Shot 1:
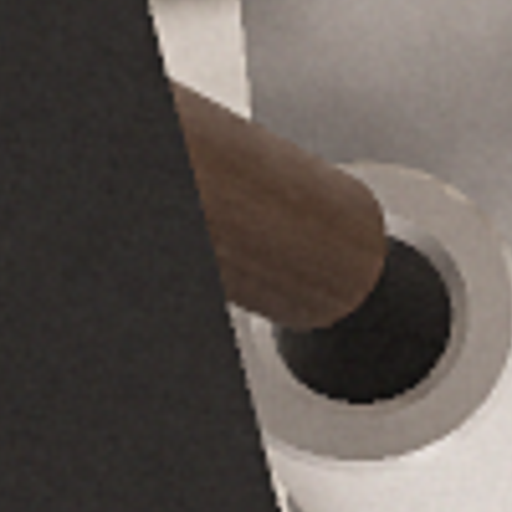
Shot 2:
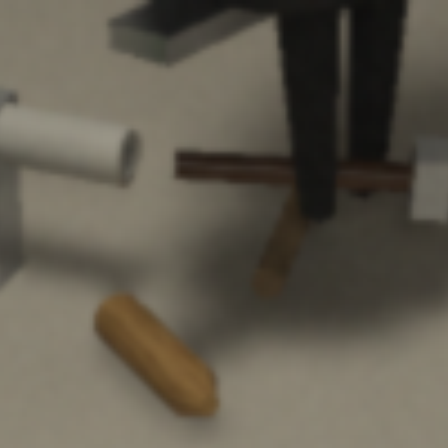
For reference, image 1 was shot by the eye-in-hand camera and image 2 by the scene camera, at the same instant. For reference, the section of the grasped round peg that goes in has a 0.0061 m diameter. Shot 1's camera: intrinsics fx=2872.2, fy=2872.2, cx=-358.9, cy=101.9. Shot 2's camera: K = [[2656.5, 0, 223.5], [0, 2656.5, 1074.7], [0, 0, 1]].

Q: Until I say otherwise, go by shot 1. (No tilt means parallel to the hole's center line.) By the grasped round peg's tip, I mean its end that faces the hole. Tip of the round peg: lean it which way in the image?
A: Left
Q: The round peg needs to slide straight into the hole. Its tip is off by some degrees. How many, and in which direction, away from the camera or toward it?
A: 9.4 degrees, toward the camera.
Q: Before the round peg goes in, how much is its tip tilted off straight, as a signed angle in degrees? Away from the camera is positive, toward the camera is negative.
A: -9.4°
